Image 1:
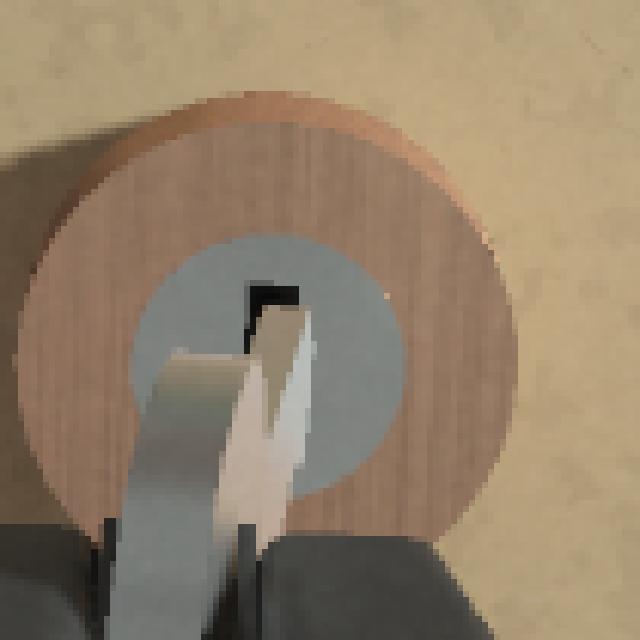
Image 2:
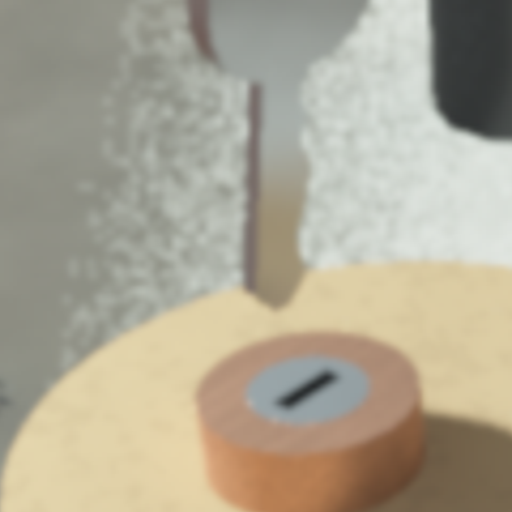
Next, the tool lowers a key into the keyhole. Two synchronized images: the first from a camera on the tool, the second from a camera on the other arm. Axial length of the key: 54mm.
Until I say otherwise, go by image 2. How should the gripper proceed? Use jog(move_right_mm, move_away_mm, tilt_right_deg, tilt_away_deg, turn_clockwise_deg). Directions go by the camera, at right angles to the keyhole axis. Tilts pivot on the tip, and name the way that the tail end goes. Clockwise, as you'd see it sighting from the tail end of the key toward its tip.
jog(2.6, 1.4, -7, 2, 0)

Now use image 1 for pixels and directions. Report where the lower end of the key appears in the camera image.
(289, 371)

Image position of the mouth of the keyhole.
(268, 367)

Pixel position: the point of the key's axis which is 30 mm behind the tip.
(220, 596)

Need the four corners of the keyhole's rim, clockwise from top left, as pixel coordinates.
(247, 283), (298, 285), (290, 450), (239, 449)

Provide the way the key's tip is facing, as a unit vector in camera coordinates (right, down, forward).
[0.03, -0.25, 0.97]

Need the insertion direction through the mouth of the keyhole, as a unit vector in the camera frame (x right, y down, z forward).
[-0.09, -0.18, 0.98]

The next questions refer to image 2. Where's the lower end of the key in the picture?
(275, 305)

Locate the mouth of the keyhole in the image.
(307, 390)

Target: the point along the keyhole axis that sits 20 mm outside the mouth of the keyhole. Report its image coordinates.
(291, 236)

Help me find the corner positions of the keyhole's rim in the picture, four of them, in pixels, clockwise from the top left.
(272, 403), (326, 369), (342, 377), (289, 410)

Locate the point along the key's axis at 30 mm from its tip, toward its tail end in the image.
(284, 56)

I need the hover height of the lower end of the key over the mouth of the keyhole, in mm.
12.4 mm

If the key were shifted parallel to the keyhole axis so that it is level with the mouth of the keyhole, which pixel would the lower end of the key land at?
(286, 398)

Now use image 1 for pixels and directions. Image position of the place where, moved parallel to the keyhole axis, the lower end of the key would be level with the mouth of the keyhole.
(285, 315)
